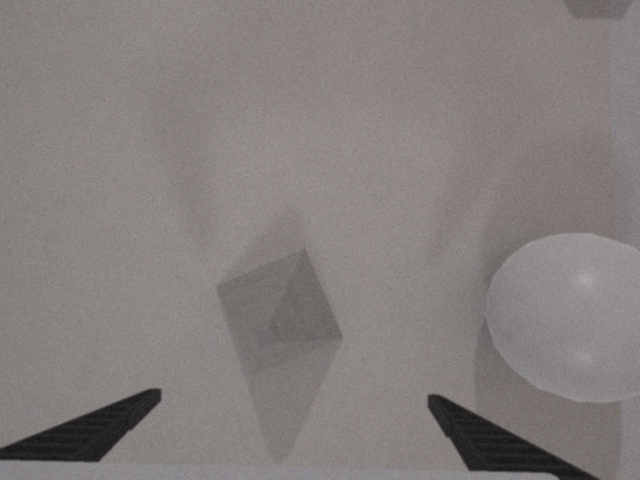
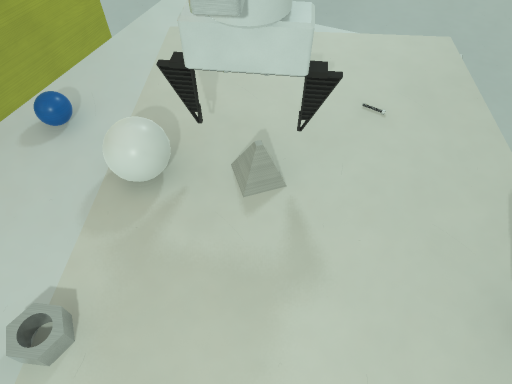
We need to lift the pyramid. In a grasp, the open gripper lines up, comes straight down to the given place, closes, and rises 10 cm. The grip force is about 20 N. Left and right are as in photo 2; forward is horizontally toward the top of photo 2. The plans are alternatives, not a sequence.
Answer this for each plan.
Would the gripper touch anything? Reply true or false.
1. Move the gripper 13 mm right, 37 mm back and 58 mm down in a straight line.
true
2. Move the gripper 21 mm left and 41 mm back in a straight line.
false
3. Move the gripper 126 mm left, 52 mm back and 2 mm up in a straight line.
true
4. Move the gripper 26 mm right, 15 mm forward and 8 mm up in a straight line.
false
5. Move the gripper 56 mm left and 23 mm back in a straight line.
true
